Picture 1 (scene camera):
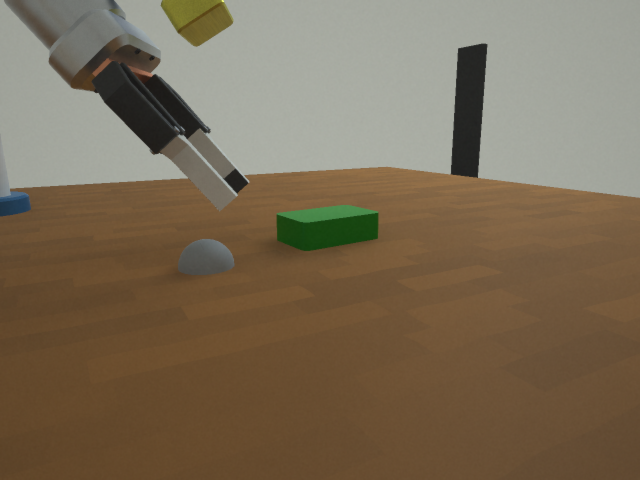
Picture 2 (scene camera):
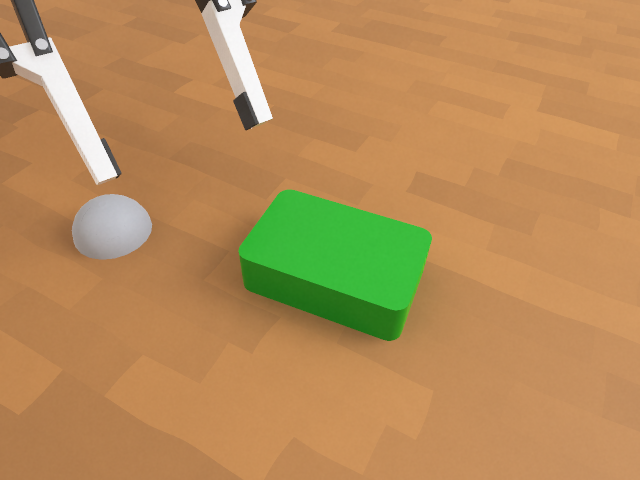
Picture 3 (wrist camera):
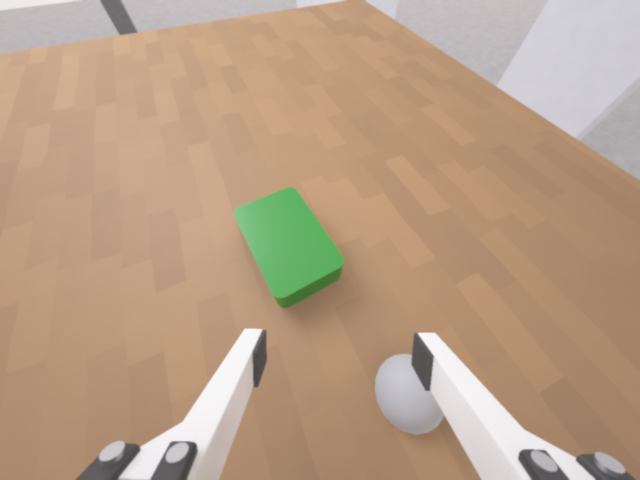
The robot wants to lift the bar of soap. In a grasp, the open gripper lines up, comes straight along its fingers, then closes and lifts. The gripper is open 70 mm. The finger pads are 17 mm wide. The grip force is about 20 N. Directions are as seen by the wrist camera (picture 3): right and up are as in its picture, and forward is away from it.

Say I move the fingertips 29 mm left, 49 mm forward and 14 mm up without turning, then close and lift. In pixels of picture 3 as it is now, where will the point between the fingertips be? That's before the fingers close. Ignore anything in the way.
(290, 294)

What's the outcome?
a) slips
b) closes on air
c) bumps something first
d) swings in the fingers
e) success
a

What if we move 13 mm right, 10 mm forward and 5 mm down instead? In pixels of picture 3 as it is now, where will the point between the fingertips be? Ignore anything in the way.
(362, 348)

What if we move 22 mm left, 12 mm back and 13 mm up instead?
(290, 329)
